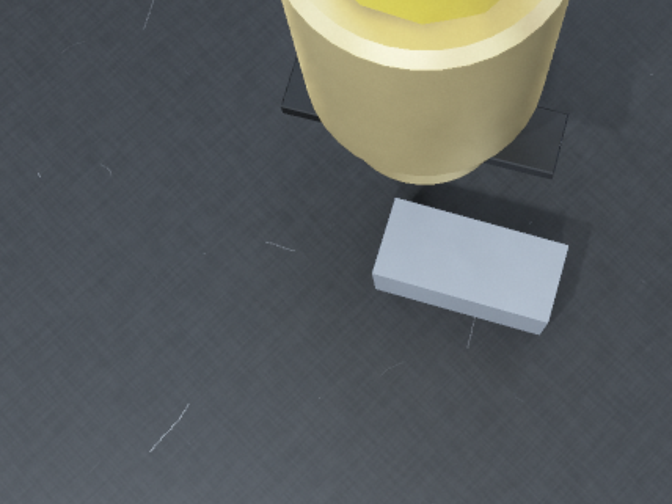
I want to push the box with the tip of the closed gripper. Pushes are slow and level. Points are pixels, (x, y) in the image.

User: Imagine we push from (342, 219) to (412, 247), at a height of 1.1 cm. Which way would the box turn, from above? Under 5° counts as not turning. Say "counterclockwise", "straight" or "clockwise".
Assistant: straight
